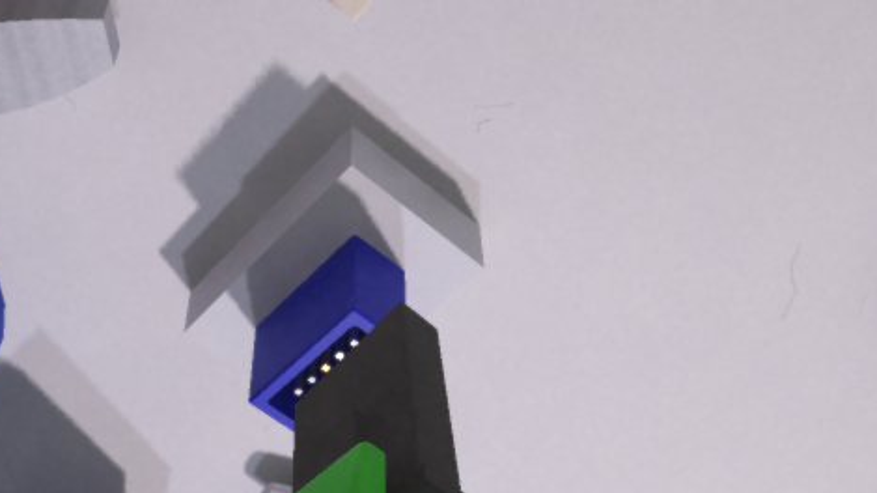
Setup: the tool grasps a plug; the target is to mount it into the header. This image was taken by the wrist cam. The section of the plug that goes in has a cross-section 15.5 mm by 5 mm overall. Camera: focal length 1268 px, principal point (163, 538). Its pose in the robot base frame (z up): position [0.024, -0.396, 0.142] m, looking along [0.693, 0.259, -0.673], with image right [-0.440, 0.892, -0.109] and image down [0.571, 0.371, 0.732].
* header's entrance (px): (325, 376)
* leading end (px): (364, 368)
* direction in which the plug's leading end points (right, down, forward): [0.10, -0.62, 0.78]
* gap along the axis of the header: 21 mm
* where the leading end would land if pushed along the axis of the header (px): (364, 247)

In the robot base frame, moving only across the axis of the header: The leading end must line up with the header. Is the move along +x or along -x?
+x

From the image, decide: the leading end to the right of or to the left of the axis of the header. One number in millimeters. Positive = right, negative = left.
4

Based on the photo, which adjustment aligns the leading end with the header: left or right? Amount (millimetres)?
left, 4 mm

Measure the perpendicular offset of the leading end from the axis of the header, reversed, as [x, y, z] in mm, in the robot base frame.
[17.6, 5.9, 0.0]

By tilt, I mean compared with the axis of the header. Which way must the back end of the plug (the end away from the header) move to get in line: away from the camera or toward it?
Away from the camera

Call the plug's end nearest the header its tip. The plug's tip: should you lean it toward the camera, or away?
toward

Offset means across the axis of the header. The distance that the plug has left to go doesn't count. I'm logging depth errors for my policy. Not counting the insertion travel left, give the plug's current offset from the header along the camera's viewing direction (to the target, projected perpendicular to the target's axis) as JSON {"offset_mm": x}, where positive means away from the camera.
{"offset_mm": -18}

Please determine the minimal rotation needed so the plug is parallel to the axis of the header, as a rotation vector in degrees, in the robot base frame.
[-3, 8, 0]

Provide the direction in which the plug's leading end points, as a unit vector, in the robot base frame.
[0.15, 0.06, -0.99]
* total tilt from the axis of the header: 9°
